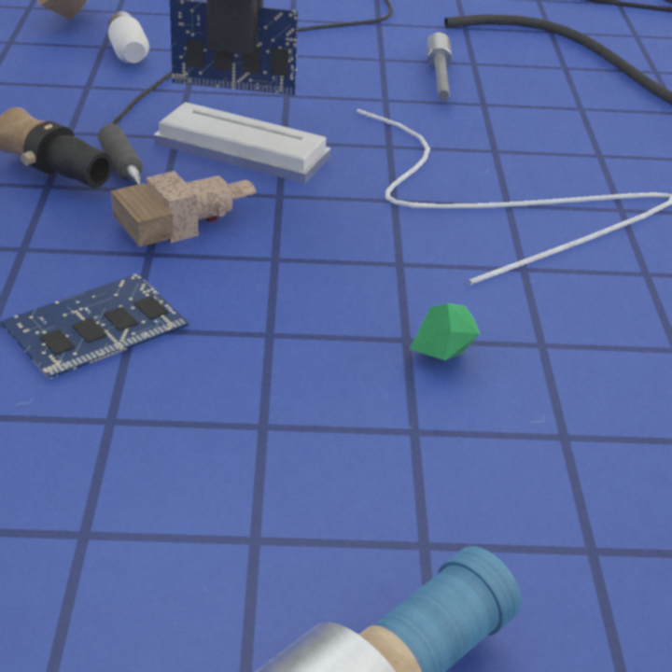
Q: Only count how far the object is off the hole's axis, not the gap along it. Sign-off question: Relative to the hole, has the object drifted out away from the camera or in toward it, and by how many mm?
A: In toward the camera, 4.2 mm

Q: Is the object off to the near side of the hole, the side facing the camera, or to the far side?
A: near

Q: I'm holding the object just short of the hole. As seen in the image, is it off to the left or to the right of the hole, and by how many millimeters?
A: To the left, 6.2 mm

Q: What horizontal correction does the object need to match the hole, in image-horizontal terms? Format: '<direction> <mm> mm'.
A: right 6.2 mm

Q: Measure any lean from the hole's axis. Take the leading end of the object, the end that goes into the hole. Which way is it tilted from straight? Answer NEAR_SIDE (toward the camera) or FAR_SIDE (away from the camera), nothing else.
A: NEAR_SIDE

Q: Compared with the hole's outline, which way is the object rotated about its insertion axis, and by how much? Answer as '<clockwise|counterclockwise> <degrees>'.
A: counterclockwise 16

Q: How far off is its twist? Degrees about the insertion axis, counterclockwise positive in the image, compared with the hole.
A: +16

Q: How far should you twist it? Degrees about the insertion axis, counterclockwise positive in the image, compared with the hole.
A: -16
